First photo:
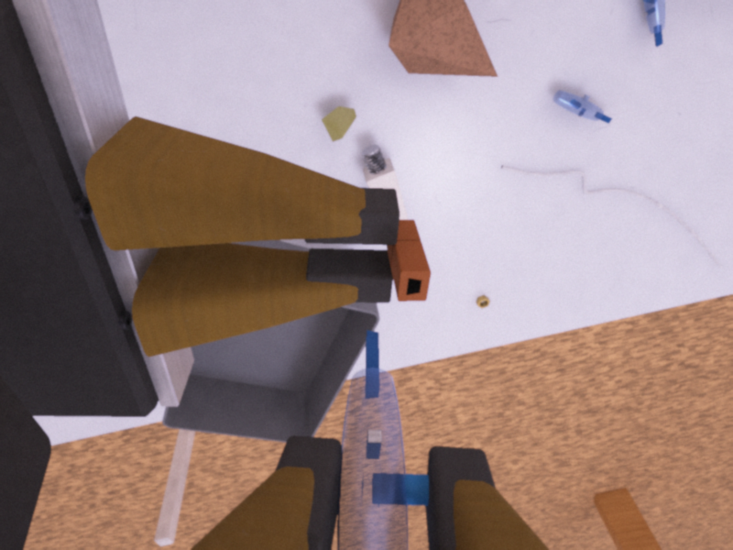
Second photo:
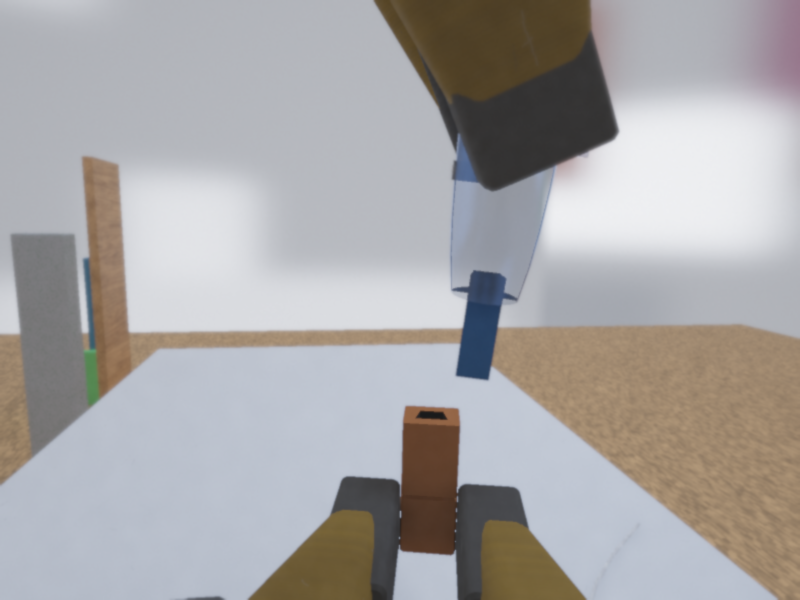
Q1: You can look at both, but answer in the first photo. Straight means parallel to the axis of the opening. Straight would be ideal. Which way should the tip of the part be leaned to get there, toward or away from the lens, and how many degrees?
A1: Away from the lens, 4°
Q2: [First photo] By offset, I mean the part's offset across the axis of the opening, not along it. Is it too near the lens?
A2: No
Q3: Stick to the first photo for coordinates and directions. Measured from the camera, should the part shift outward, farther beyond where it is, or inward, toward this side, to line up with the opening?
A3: Inward
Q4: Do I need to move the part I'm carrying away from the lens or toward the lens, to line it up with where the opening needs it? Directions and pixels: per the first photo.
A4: I need to move it toward the lens.
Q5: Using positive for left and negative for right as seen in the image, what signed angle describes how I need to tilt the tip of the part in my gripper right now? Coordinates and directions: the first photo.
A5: 6°
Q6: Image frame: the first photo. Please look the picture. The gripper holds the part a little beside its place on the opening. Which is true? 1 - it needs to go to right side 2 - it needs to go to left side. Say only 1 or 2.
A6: 1
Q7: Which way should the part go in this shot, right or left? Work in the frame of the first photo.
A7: It should go right.
